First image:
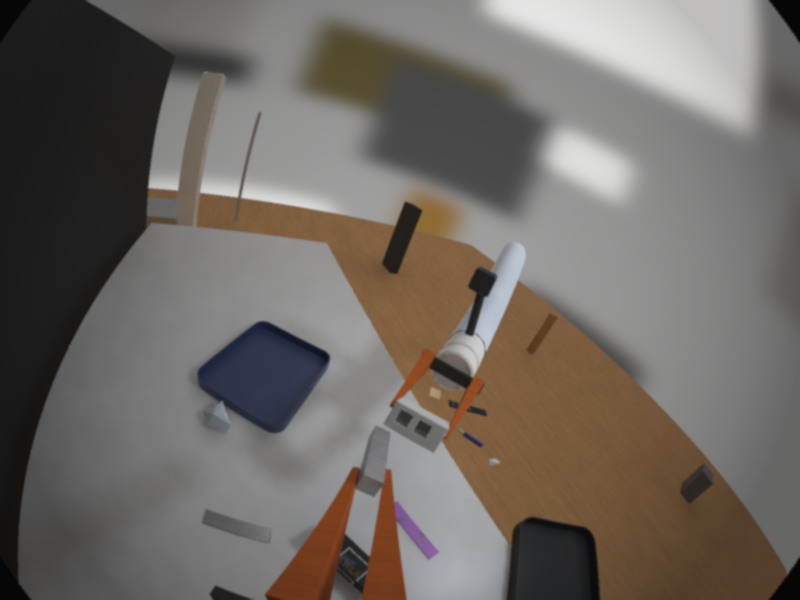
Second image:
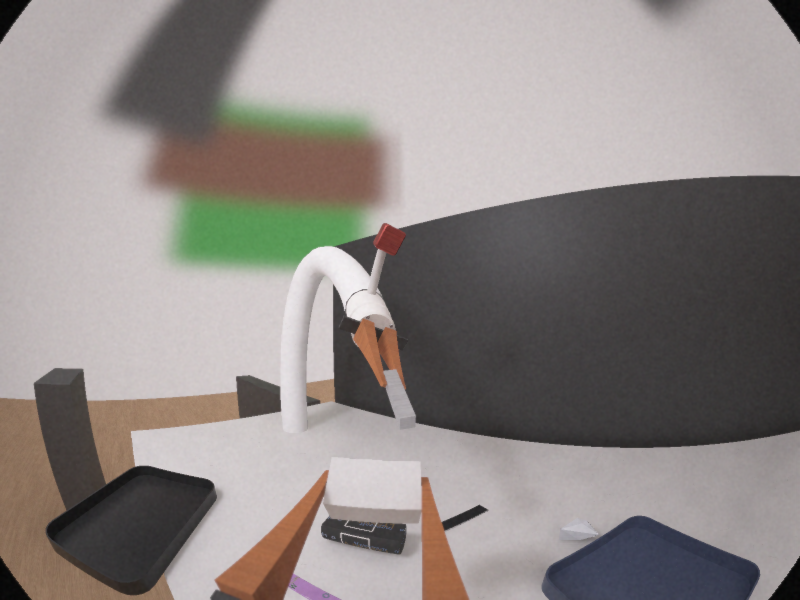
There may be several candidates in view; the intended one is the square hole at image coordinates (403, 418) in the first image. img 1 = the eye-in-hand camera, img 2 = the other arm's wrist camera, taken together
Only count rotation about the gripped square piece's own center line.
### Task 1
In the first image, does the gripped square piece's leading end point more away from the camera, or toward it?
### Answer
Away
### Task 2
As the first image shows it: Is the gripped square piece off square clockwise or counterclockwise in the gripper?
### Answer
Clockwise
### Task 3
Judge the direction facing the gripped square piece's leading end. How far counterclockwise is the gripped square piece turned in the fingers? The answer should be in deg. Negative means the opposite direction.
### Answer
27
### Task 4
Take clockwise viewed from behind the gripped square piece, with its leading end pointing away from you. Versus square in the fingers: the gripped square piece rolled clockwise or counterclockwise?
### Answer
Clockwise
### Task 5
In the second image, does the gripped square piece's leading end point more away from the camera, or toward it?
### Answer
Toward
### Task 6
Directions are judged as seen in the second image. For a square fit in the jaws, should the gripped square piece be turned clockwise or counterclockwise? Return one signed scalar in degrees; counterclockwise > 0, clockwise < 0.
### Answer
-27
